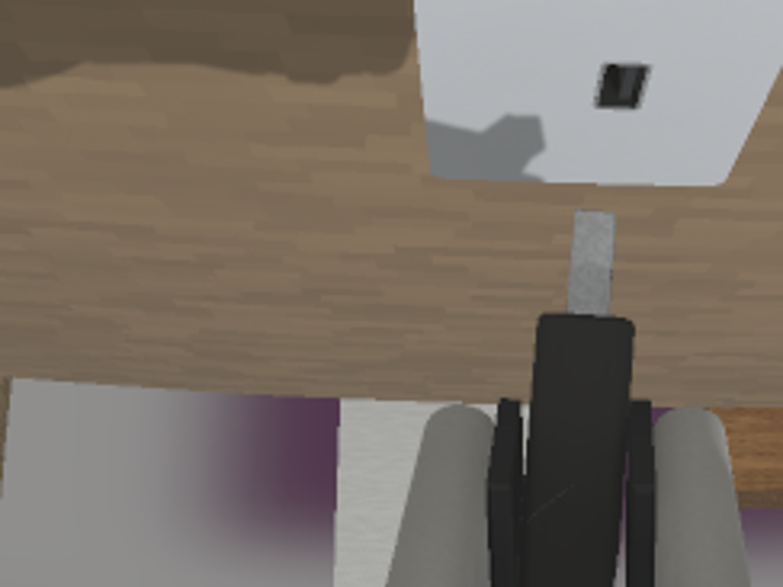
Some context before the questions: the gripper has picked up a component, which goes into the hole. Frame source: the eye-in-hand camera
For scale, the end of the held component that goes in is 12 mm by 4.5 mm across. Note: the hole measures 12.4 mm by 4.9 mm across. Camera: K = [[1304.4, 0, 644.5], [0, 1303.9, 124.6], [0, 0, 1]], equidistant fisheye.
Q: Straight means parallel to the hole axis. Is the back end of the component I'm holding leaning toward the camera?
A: No.
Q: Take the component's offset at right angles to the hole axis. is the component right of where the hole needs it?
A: no
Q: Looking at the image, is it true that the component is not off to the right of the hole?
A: Yes
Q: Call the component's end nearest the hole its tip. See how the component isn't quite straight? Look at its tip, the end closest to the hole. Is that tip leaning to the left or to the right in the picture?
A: Right
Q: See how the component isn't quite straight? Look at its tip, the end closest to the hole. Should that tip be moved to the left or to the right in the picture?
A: Left
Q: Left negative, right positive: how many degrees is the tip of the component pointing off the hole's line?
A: 4.5°
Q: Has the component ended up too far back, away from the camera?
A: No
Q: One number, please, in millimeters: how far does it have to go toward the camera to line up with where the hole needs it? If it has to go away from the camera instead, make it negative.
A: -2.2 mm
